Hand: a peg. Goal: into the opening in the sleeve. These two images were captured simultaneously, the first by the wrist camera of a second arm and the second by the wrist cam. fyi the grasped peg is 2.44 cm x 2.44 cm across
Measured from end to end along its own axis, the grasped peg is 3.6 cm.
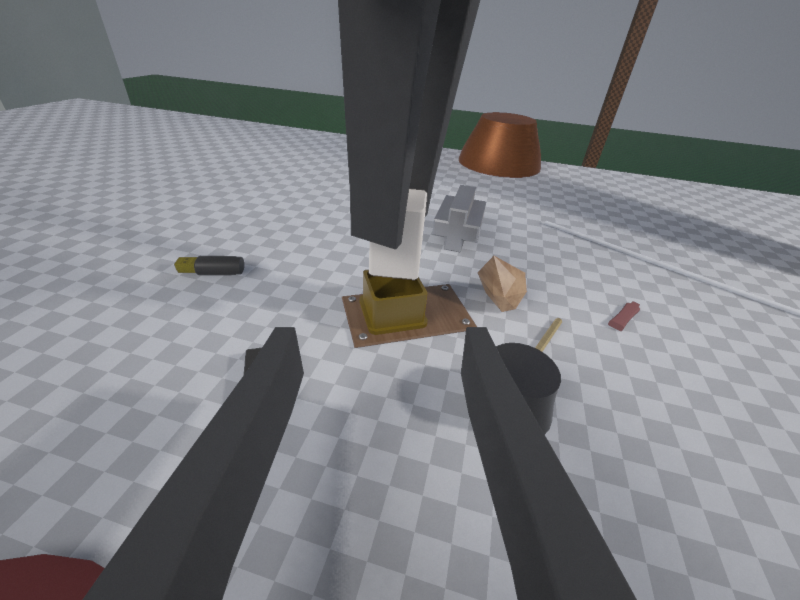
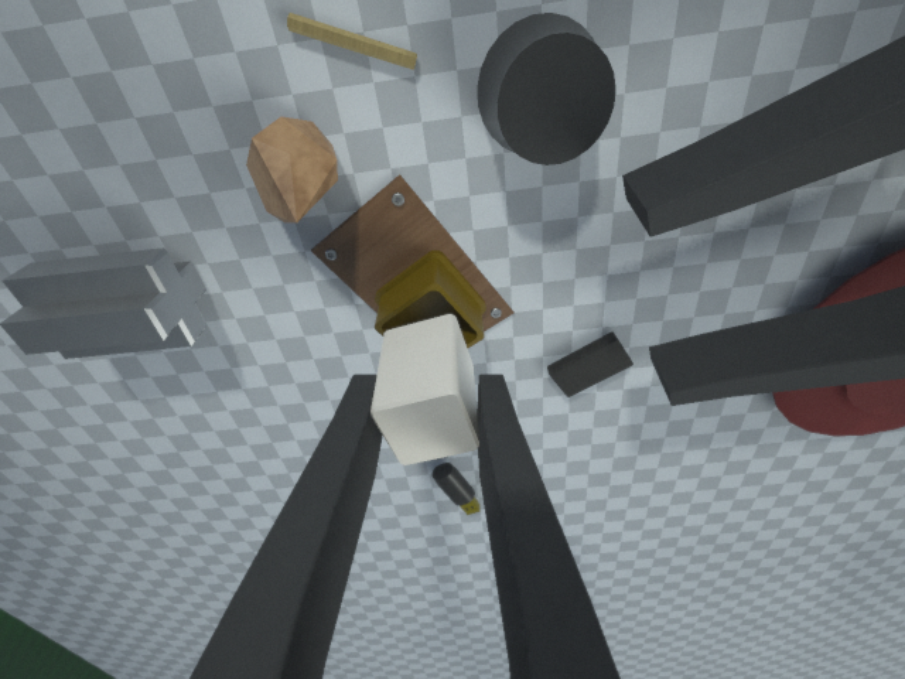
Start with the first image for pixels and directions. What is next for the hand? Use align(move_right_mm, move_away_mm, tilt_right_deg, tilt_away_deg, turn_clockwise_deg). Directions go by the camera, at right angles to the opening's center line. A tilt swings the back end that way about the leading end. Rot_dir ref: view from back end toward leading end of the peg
align(-0.1, 0.3, 0, 0, -21)
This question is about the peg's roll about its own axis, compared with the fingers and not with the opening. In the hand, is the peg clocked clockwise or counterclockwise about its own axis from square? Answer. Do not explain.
counterclockwise
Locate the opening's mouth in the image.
[394, 281]
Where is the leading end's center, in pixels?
[395, 265]
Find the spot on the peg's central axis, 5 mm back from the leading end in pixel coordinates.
[396, 256]
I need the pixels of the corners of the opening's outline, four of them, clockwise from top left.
[365, 271], [410, 266], [424, 293], [376, 298]
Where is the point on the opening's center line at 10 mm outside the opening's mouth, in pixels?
[395, 265]
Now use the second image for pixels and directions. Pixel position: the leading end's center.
[429, 349]
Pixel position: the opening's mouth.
[429, 331]
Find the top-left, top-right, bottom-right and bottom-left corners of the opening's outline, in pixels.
[378, 327], [435, 287], [480, 336], [425, 370]
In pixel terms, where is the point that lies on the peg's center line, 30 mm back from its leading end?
[427, 415]
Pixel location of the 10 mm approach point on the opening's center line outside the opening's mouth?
[429, 349]
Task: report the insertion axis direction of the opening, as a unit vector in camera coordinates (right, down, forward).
[-0.02, -0.60, 0.80]
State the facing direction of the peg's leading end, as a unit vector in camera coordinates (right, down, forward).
[-0.02, -0.60, 0.80]
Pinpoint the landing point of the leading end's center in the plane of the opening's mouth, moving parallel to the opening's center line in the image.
[430, 331]
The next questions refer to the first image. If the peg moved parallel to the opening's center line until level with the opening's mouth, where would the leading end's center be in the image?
[394, 282]
